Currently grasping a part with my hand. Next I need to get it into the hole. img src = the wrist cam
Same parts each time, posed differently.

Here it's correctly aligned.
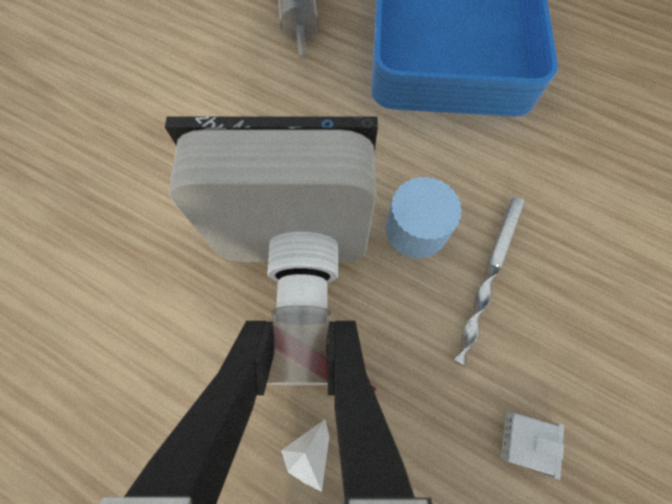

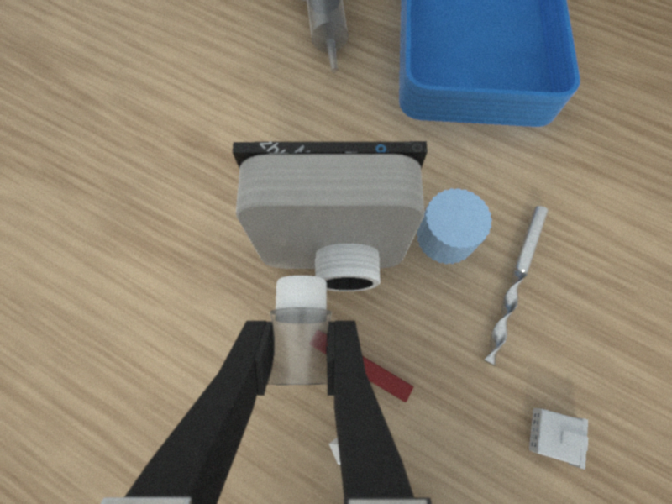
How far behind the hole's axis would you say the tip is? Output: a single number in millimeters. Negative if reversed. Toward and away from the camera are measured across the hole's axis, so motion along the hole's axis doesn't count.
-13.8
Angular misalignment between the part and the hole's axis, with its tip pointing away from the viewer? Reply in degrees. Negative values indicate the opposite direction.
-2
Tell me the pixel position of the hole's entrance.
(347, 284)
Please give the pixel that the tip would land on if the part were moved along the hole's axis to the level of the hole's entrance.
(301, 274)

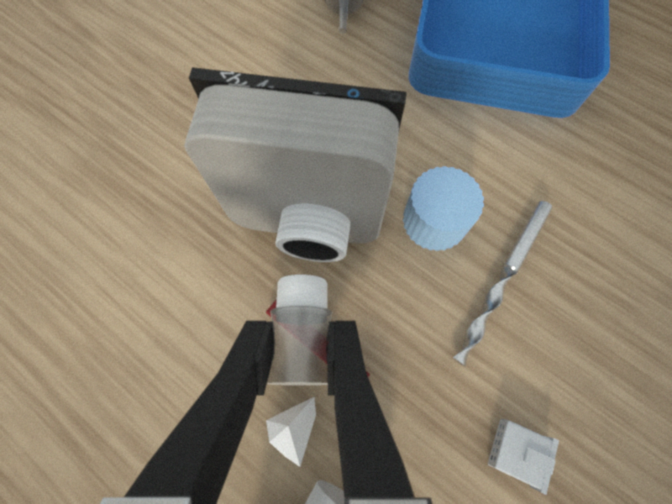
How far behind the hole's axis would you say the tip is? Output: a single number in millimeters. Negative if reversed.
6.2
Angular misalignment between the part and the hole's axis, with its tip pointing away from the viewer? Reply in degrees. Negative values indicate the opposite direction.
2
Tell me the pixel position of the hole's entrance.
(310, 250)
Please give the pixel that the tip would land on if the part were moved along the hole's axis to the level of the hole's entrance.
(307, 255)

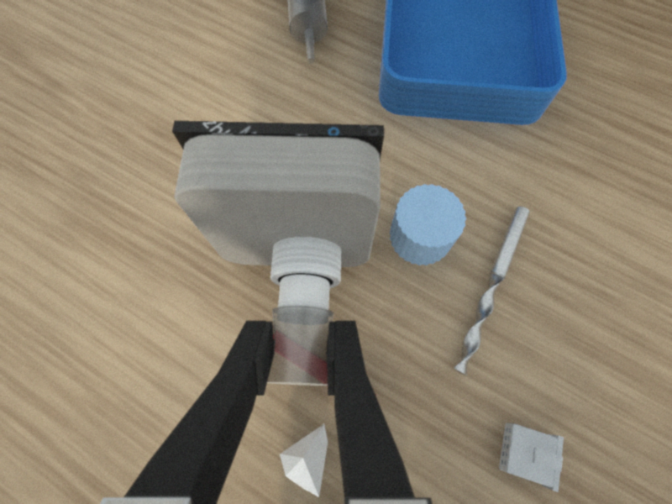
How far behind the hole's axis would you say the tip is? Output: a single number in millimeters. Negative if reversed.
-1.3
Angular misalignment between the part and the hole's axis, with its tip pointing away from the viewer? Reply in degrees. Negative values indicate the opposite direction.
0
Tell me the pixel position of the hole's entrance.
(305, 281)
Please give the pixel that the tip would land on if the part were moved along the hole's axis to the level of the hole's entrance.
(305, 280)

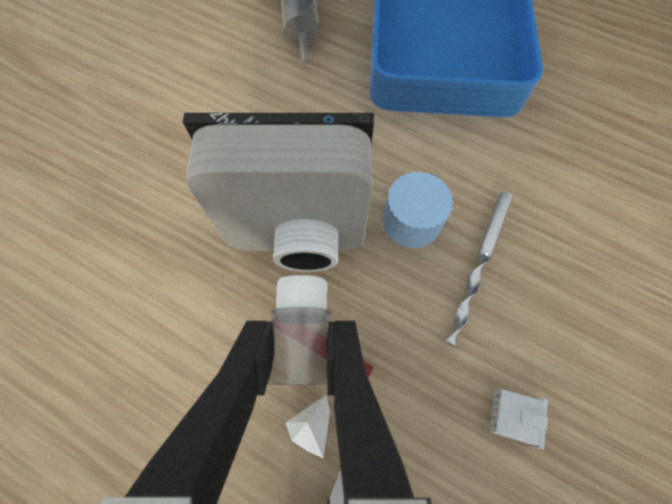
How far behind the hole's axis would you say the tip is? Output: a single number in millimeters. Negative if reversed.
-11.2
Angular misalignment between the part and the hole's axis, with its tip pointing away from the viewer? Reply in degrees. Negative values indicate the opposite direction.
-4
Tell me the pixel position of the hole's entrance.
(305, 261)
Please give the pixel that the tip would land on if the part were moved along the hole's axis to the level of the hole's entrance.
(303, 252)
